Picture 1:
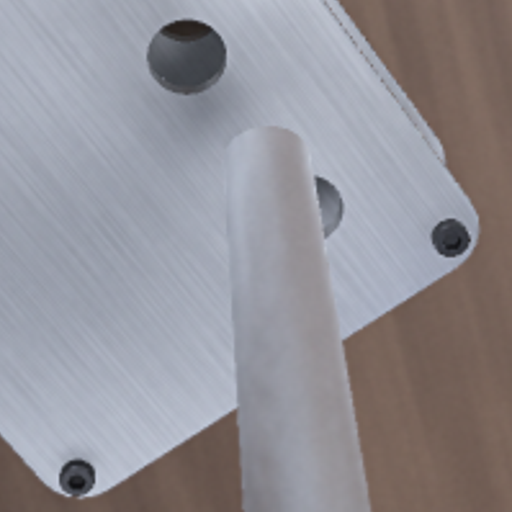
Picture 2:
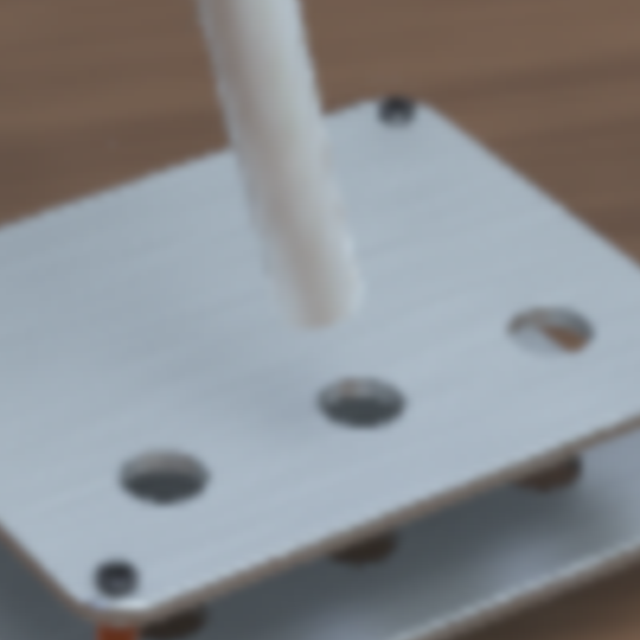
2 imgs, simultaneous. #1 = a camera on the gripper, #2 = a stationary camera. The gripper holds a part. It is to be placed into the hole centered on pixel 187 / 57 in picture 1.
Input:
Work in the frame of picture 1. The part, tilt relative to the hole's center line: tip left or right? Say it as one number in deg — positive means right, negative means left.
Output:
1

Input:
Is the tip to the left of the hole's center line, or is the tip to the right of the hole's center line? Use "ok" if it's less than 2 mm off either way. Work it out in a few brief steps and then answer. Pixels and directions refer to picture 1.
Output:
Tip at (266,161), hole at (187,57)
Gap along the axis ≈ 21.8 mm
Pushed straight in, it lands at (254,94)
Its miss has a component of 63.4 px right
Scale that way ≈ 6.89 px/mm
Offset = 63.4 / 6.89 = 9.2 mm
Answer: Right

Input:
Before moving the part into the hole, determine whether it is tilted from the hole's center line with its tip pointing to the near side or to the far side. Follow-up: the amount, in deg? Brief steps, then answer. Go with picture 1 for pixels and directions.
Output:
Tip at (266,161)
30 mm back along its center line: (287,344)
If it were straight, that would be at (290,292)
The difference has a component of 55.1 px to the far side
At about 8.53 px/mm, that's 55.1 / 8.53 = 6.5 mm
Its tail end leans asin(6.5 / 30) = 13° that way, so its tip points to the near side
Answer: Near side, 13°

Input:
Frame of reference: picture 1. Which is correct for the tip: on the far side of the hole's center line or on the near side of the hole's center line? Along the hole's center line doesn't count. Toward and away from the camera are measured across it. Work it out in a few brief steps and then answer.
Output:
Picture 1: tip at (266,161), hole at (187,57)
Picture 2: tip at (317,303), hole at (361,402)
Let g be the gap along the axis, d the offset away from picture 1's camera, and s the offset to the right in picture 1
s ≈ 9.2 mm
In picture 1 it looks 13.6 mm out along the axis: 0.36 g + 0.93 d - 0.07 s = 13.6
In picture 2 it looks 12.1 mm out along the axis: 0.82 g - 0.06 d - 0.57 s = 12.1
Solving: g = 21.7 mm, d = 6.9 mm
Answer: Far side
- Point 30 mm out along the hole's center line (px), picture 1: (190,148)
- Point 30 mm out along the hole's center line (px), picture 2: (369,205)
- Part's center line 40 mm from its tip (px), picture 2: (252,26)
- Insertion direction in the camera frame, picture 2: [0.01, 0.78, 0.62]
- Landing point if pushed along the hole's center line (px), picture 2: (313,446)

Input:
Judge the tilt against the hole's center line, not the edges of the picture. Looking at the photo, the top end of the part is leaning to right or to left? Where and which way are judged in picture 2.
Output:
left
